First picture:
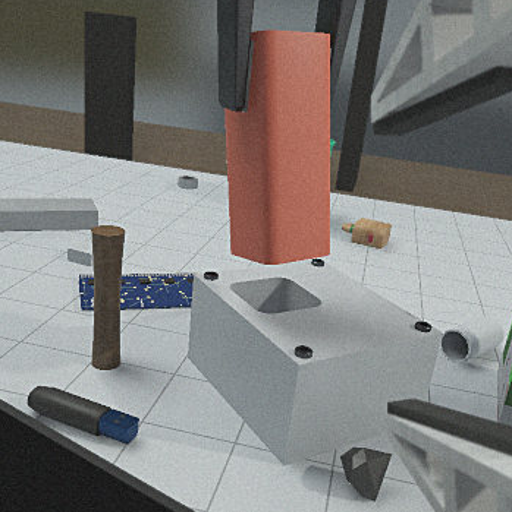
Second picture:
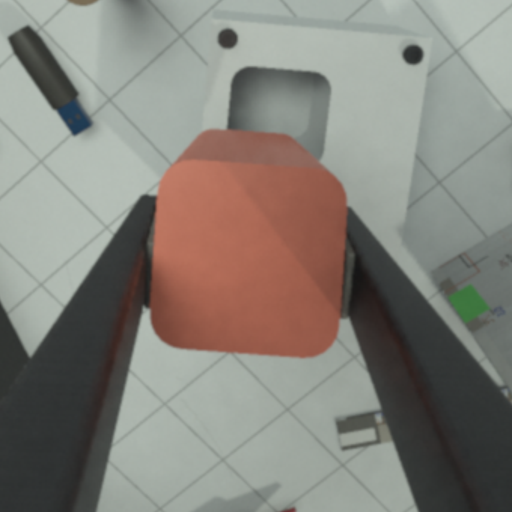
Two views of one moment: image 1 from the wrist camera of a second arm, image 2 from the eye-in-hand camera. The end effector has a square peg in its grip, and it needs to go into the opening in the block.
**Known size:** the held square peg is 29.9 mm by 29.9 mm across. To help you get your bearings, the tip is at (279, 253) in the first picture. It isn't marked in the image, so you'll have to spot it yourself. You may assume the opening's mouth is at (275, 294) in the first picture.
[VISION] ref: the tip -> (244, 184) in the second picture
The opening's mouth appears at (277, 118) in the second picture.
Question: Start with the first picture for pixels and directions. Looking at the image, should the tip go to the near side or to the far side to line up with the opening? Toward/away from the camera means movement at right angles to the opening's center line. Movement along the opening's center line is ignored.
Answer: Far side
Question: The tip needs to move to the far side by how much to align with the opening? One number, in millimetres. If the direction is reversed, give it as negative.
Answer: 17.3
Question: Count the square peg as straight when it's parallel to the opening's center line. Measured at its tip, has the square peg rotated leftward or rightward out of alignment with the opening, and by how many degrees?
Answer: Rightward, 8.4°
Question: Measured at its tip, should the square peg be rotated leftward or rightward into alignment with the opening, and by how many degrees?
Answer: Leftward, 8.4°
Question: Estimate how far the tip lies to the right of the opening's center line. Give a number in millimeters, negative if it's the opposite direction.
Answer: -0.2
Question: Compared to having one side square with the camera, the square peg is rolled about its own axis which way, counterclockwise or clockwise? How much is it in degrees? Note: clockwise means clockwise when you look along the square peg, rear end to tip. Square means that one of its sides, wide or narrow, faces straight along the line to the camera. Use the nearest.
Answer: Counterclockwise, 34.3°
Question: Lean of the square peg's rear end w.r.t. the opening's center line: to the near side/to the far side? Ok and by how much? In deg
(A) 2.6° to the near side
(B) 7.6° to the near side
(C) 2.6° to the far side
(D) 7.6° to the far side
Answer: D
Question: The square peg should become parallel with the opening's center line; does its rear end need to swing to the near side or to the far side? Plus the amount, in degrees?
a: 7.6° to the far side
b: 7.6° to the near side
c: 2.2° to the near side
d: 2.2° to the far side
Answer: b
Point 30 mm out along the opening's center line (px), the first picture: (283, 225)
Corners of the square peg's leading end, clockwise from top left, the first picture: (225, 252), (289, 242), (336, 254), (268, 266)
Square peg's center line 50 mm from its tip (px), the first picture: (276, 116)
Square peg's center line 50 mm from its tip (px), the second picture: (246, 222)
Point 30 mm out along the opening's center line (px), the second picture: (287, 144)
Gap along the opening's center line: 24.4 mm
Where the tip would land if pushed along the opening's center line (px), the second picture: (241, 157)
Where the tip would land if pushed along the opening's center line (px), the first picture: (272, 311)
